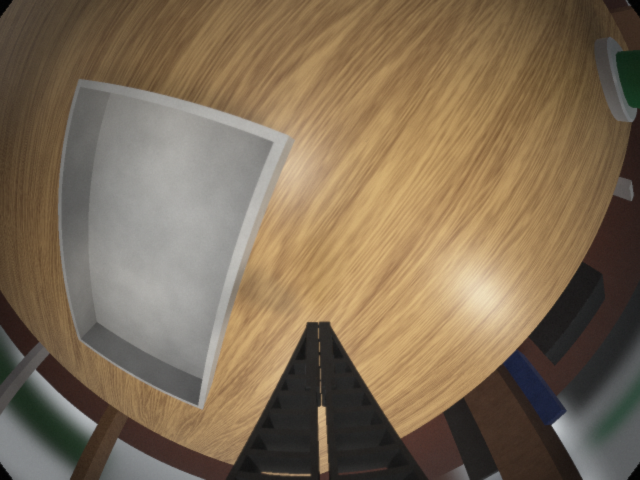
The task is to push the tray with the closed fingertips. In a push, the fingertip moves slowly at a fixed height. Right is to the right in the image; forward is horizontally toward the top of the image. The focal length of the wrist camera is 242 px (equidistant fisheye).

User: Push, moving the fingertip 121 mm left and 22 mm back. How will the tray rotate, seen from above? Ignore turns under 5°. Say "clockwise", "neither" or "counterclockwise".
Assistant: clockwise

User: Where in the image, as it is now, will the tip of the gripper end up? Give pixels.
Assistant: [146, 342]

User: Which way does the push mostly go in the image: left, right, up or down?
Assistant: left

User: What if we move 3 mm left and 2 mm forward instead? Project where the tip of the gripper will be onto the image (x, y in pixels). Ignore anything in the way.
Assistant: [312, 330]
